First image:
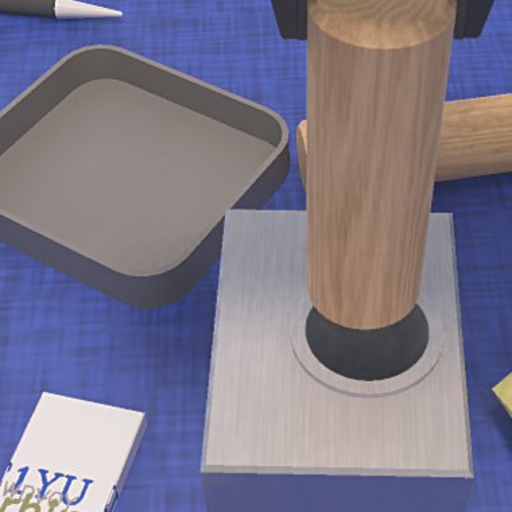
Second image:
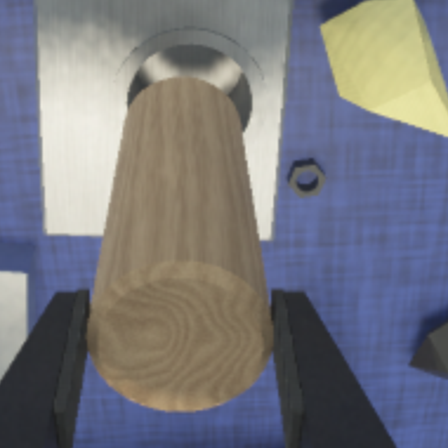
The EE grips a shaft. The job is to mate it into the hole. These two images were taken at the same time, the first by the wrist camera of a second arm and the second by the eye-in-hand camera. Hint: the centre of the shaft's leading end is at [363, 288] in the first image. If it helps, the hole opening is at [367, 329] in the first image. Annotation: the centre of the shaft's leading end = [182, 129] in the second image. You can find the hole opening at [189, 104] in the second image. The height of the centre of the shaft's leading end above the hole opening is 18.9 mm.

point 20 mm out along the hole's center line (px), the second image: [189, 130]
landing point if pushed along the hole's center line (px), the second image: [182, 105]
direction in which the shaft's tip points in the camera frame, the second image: [0.00, -0.48, 0.88]
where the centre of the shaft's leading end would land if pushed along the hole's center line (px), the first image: [360, 330]
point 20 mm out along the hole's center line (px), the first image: [370, 285]
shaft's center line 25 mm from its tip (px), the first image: [367, 227]
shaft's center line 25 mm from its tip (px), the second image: [181, 168]

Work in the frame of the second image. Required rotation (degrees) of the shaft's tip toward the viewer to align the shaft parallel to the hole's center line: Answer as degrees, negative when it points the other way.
0
